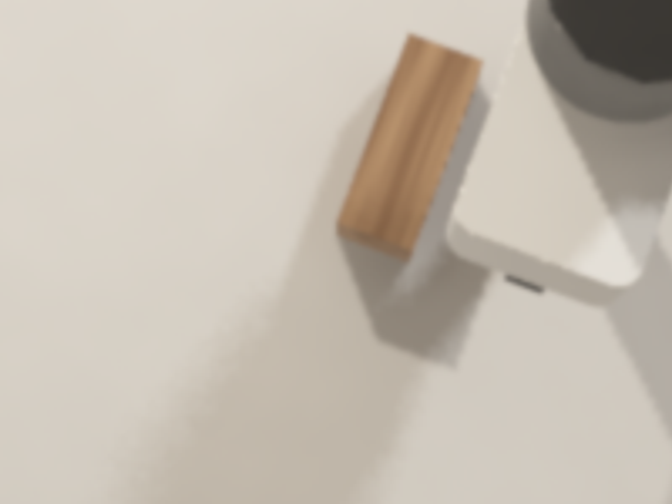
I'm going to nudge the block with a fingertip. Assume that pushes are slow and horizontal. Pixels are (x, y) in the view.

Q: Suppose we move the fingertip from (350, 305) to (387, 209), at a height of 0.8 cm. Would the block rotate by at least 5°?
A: No.
